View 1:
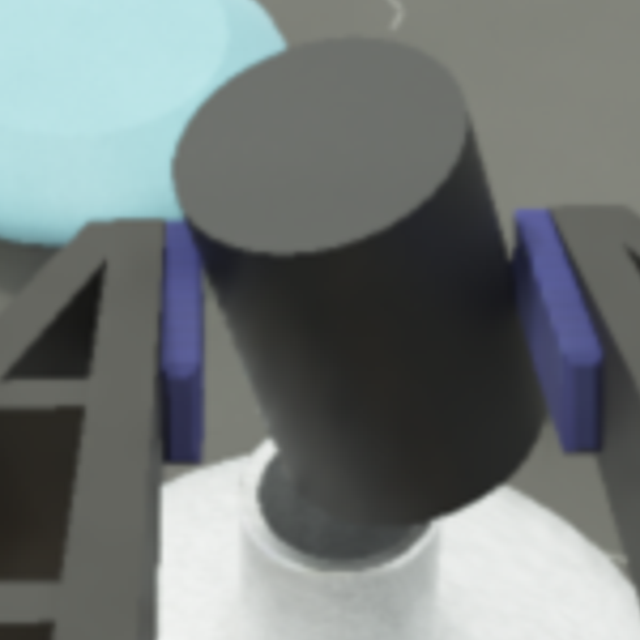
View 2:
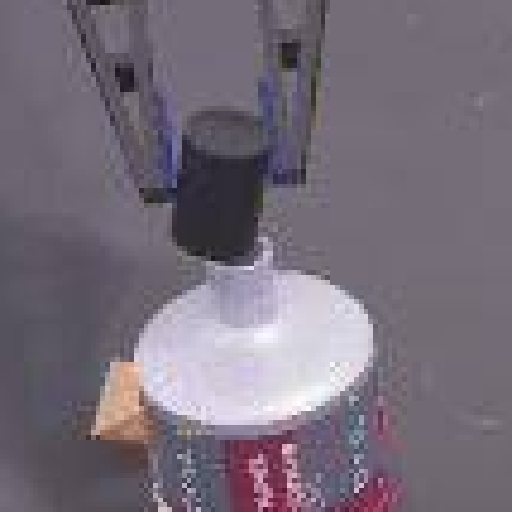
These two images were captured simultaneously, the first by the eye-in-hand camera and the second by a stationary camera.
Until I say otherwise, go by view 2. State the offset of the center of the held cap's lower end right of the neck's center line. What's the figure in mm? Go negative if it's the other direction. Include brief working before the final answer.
Bottom at (213, 236), neck at (238, 250)
Gap along the axis ≈ 5.0 mm
Pushed straight on, it lands at (216, 257)
Its miss has a component of 22.6 px left
Scale that way ≈ 5.31 px/mm
Offset = 22.6 / 5.31 = 4.3 mm
So: -4.3
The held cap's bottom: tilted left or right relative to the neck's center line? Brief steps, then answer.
Bottom at (213, 236)
20 mm back along its center line: (226, 146)
If it were straight, that would be at (199, 147)
The difference has a component of 26.4 px right
At about 5.44 px/mm, that's 26.4 / 5.44 = 4.9 mm
Its top leans asin(4.9 / 20) = 14° that way, so its bottom points left
So: left
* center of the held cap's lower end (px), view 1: (410, 417)
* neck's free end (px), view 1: (340, 493)
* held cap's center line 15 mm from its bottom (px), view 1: (352, 242)
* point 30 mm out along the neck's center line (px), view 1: (344, 116)
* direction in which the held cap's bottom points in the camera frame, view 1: [0.25, 0.75, 0.60]
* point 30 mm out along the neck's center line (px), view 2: (218, 117)
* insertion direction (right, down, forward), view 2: [0.11, 0.83, 0.55]
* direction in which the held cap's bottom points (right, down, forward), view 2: [-0.13, 0.84, 0.53]
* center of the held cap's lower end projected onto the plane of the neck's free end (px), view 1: (408, 473)
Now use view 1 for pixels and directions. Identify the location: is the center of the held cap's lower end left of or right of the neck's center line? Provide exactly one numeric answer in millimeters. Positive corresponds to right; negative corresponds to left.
4.1
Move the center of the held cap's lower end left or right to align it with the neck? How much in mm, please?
4.1 mm left
